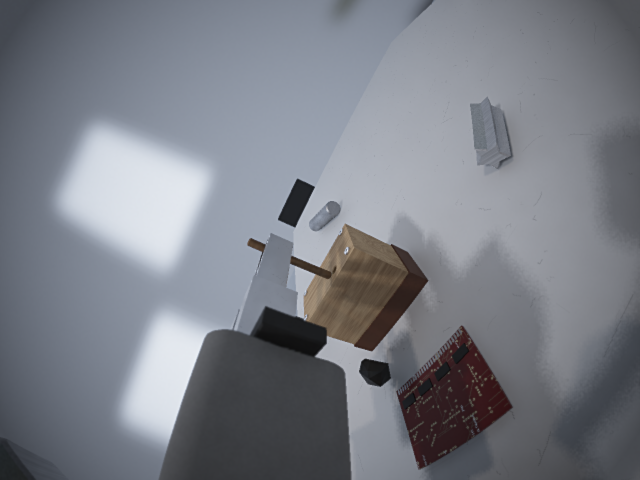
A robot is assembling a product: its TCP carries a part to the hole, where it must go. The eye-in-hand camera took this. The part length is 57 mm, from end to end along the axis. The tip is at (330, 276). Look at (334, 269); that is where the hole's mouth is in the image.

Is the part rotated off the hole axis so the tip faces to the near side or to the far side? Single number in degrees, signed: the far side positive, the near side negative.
0
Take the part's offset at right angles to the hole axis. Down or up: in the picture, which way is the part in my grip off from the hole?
down
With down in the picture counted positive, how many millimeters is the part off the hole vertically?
5 mm
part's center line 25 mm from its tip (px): (294, 261)
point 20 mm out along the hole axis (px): (305, 257)
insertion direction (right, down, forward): [0.89, 0.40, 0.23]
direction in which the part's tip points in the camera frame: [0.89, 0.40, 0.23]
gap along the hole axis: 0 mm
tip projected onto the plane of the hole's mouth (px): (330, 276)
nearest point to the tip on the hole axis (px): (334, 269)
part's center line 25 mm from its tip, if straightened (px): (294, 261)
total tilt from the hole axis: 0°
